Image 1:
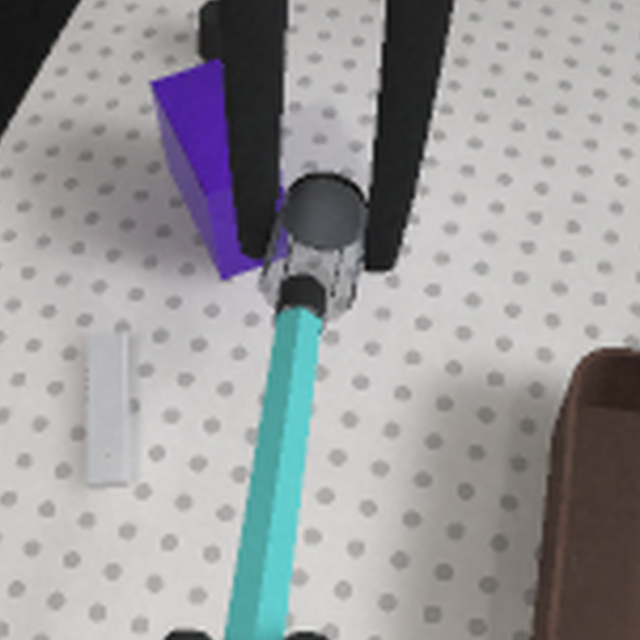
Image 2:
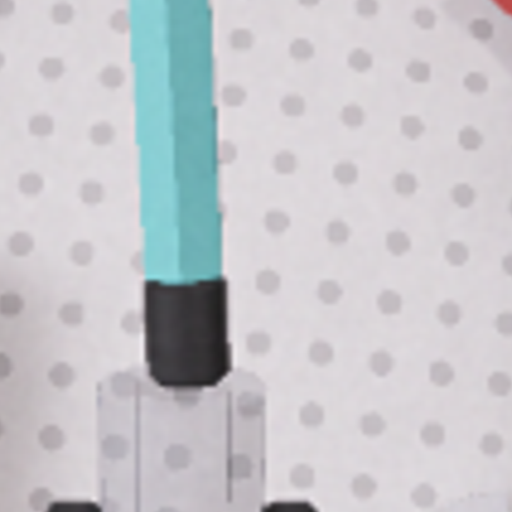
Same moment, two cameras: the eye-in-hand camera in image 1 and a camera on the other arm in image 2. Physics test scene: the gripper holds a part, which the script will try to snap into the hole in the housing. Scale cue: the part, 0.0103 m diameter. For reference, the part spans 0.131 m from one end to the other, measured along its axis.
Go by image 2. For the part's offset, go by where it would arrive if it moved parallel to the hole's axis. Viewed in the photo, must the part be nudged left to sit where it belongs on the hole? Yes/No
Yes

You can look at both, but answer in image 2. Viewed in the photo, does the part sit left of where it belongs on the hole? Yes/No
No

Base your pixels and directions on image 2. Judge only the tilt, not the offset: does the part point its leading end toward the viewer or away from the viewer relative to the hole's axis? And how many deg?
0 degrees

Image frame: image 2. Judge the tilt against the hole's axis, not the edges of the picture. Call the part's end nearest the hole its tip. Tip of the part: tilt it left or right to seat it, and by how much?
Left by 3°

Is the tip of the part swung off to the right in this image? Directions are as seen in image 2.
Yes.

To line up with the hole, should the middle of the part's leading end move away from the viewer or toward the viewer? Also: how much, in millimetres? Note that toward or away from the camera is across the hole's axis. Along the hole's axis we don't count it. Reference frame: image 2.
1 mm toward
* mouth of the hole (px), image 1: (307, 285)
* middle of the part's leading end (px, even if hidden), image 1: (303, 291)
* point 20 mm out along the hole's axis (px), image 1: (295, 340)
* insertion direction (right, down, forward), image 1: [0.16, -0.75, 0.65]
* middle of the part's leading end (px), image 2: (189, 379)
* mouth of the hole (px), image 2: (182, 385)
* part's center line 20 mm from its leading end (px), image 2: (181, 215)
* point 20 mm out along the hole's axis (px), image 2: (182, 221)
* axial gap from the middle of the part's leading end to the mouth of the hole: 0 mm
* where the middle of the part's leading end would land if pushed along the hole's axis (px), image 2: (189, 382)
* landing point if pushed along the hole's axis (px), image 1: (303, 290)
